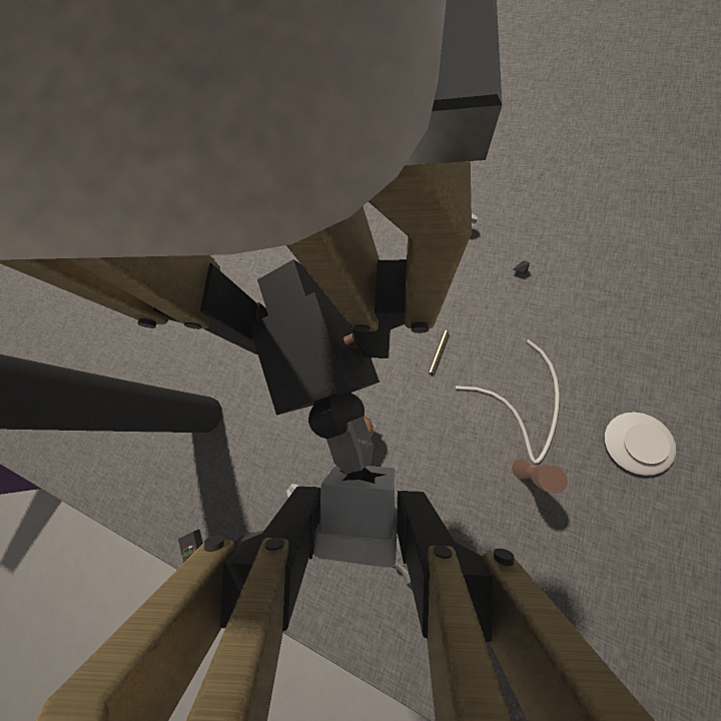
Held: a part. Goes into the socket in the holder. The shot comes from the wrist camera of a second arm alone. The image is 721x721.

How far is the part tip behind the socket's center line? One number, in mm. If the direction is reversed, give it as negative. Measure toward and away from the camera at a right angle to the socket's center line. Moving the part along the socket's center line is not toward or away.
1.0

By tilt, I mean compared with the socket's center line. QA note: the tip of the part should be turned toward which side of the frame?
Left

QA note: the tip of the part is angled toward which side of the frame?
Right

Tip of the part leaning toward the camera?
Yes

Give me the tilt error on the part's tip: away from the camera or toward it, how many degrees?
Toward the camera, 4.4°

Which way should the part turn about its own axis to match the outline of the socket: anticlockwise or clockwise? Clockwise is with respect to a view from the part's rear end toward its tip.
anticlockwise
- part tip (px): [357, 468]
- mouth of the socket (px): [361, 474]
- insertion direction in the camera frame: [-0.04, 1.00, -0.06]
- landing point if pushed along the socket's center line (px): [357, 473]
